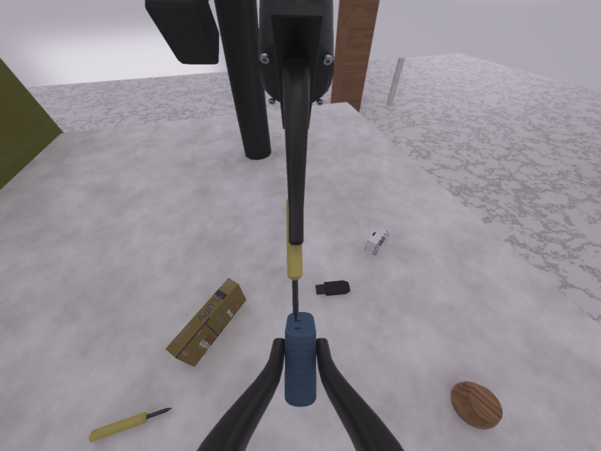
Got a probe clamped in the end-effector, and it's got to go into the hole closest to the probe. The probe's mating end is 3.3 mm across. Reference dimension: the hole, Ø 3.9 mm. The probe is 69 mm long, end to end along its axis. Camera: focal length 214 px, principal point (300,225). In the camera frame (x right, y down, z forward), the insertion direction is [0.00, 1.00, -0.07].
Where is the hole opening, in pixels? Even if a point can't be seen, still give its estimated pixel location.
(297,328)
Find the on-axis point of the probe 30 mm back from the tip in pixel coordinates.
(294,264)
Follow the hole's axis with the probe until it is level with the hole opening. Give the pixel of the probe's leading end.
(295,327)
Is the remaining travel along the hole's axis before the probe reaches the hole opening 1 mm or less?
no
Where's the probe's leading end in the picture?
(295,321)
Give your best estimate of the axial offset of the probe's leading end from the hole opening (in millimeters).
3 mm
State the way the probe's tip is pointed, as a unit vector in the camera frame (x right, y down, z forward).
[0.02, 0.99, -0.14]
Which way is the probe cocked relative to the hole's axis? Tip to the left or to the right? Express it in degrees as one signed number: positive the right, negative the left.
1
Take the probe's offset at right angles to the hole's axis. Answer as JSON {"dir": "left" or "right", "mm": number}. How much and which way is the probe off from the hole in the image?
{"dir": "left", "mm": 1}
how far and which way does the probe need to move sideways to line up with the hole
1 mm right
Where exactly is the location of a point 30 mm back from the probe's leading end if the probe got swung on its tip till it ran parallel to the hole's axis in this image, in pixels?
(295,264)
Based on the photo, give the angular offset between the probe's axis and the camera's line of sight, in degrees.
74°
